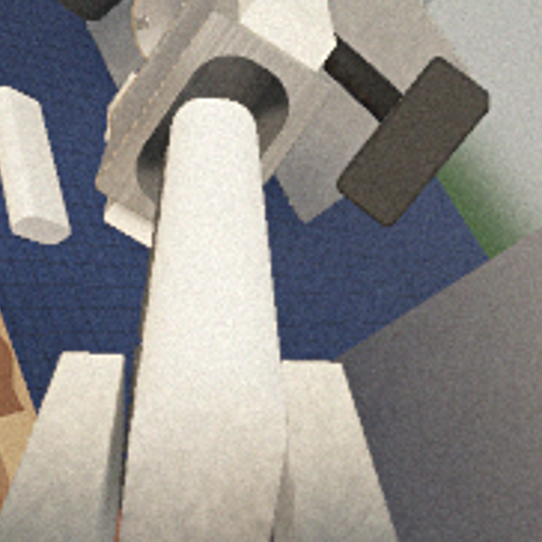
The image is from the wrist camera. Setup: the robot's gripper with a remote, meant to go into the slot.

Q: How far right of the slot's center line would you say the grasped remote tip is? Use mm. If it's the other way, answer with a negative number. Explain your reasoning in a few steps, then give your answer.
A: Tip at [208, 176], slot at [211, 139]
Gap along the axis ≈ 12.2 mm
Pushed straight in, it lands at [208, 152]
Its miss has a component of 2.1 px left
Scale that way ≈ 4.71 px/mm
Offset = 2.1 / 4.71 = 0.4 mm
So: -0.4
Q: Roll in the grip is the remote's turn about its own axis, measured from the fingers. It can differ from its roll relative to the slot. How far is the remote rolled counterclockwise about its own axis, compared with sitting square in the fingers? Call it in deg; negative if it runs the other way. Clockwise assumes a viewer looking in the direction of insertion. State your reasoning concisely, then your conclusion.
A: Across its tip, its midline runs from [166, 171] to [249, 180]
Square in the fingers, that would run from [166, 174] to [250, 177]
So it's rolled about 4° clockwise
So: -4
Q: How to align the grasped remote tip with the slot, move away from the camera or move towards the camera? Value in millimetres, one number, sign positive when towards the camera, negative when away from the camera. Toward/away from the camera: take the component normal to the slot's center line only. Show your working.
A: Tip at [208, 176], slot at [211, 139]
Gap along the axis ≈ 12.2 mm
Pushed straight in, it lands at [208, 152]
Its miss has a component of 13.5 px away from the camera
Scale that way ≈ 4.37 px/mm
Offset = 13.5 / 4.37 = 3.1 mm
So: 3.1
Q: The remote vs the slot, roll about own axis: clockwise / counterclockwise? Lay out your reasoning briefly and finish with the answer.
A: Across its tip, its midline runs from [166, 171] to [249, 180]
Matched to the slot, that would run from [173, 154] to [243, 197]
So it's rolled about 27° counterclockwise
So: Counterclockwise
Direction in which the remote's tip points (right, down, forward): [0.00, -0.31, 0.95]
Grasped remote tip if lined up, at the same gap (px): [210, 161]
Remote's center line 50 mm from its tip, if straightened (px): [204, 313]
